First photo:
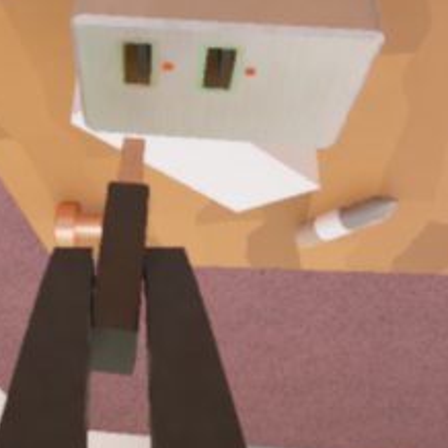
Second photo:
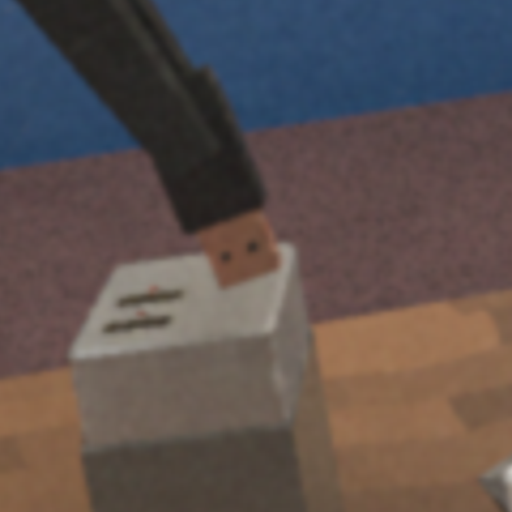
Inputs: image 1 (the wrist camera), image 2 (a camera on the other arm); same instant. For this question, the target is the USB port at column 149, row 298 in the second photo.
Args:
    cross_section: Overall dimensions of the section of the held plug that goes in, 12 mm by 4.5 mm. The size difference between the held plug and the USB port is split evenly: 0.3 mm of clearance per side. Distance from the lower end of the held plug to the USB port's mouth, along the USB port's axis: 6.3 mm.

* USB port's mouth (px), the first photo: (219, 69)
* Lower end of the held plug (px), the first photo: (133, 156)
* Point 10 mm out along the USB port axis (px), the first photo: (218, 119)
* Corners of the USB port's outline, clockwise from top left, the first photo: (207, 46), (238, 48), (230, 90), (201, 88)
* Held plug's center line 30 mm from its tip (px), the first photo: (118, 298)
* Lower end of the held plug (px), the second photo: (252, 276)
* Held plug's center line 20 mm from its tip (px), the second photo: (210, 176)
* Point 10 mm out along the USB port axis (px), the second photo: (140, 249)
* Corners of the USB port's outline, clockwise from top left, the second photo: (119, 298), (183, 290), (180, 299), (115, 307)
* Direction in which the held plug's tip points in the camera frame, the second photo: [0.38, 0.91, 0.15]
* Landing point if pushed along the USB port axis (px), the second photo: (258, 309)
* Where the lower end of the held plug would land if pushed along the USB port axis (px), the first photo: (135, 129)
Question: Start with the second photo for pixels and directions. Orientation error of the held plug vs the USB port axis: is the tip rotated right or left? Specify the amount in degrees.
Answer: Right, 13 deg
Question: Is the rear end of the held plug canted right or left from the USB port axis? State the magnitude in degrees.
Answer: Left, 13 deg
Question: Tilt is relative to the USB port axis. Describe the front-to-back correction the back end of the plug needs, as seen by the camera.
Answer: Leaning toward the camera
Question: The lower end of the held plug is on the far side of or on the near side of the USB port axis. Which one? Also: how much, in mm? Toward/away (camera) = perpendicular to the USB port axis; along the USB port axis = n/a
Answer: Near side, 18.5 mm
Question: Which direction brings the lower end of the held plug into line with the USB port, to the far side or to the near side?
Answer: Far side
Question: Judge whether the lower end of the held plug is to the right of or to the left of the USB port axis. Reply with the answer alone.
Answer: Right
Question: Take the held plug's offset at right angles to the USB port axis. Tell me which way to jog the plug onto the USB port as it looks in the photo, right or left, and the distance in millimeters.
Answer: Left, 19.6 millimeters
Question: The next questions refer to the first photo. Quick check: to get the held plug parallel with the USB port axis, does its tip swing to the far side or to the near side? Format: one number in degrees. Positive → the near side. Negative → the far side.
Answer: 13
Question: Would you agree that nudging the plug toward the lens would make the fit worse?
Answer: No
